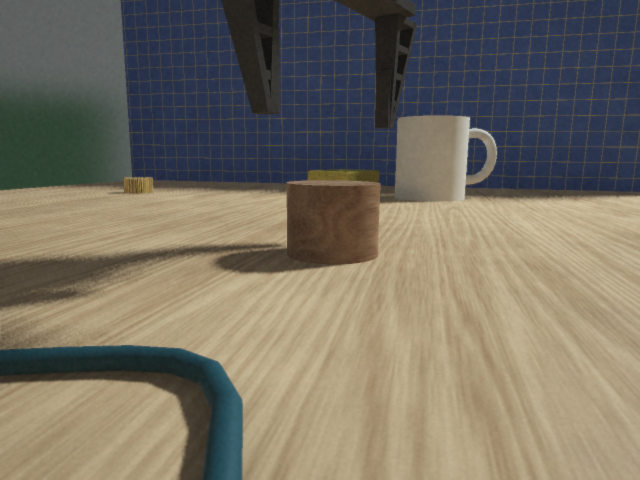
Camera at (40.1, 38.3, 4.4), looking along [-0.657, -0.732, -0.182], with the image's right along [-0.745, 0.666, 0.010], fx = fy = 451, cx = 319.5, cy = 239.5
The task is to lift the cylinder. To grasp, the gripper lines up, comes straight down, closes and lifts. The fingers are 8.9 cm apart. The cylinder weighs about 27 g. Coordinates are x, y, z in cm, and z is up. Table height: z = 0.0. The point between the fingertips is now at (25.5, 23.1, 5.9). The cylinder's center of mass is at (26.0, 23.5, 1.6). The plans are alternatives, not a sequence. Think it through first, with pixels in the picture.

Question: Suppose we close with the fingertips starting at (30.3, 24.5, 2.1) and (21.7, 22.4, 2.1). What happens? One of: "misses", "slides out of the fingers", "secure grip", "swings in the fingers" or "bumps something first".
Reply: Open fingertips: (268, 218) and (378, 200)
Their height above the table: 2.1 cm
Way in: clear.
The fingers overlap it by 1.1 cm from their tips.
Width at the pads: 4.1 cm
Once gripped, the pads press on it head-on.
Weight: about 27 g
Center of mass: (332, 218), 0.0 cm horizontally from the middle of where it's gripped
The pads can hold that.
Answer: secure grip

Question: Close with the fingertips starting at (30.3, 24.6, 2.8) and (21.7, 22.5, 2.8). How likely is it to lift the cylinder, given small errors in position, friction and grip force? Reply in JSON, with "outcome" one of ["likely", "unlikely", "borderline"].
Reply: Open fingertips: (269, 201) and (379, 188)
Their height above the table: 2.8 cm
Way in: clear.
The fingers overlap it by 0.5 cm from their tips.
Width at the pads: 4.1 cm
Once gripped, the pads press on it head-on.
Weight: about 27 g
Center of mass: (332, 218), 0.1 cm horizontally from the middle of where it's gripped
The pads can hold that.
Answer: {"outcome": "likely"}

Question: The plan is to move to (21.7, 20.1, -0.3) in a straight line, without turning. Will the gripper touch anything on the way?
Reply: Path of the gripper's tip: (336, 122) to (346, 238)
Height above the table: 5.9 cm to -0.3 cm
After 3.6 cm, a finger hits the cylinder at (293, 183).
Answer: Yes.

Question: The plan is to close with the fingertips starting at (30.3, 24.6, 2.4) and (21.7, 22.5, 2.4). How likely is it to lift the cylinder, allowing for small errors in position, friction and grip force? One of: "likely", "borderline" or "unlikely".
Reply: Open fingertips: (269, 209) and (379, 194)
Their height above the table: 2.4 cm
Way in: clear.
The fingers overlap it by 0.8 cm from their tips.
Width at the pads: 4.1 cm
Once gripped, the pads press on it head-on.
Weight: about 27 g
Center of mass: (332, 218), 0.1 cm horizontally from the middle of where it's gripped
The pads can hold that.
Answer: likely

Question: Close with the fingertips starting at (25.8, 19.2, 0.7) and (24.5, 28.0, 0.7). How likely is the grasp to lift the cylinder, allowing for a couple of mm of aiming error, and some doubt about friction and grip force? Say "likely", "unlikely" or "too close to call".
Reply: Open fingertips: (281, 226) and (436, 248)
Their height above the table: 0.7 cm
Way in: clear.
The fingers overlap it by 2.5 cm from their tips.
Width at the pads: 3.9 cm
Once gripped, the pads press on it about 15° from head-on.
Weight: about 27 g
Center of mass: (332, 218), 0.9 cm horizontally from the middle of where it's gripped
The pads can hold that.
Answer: likely
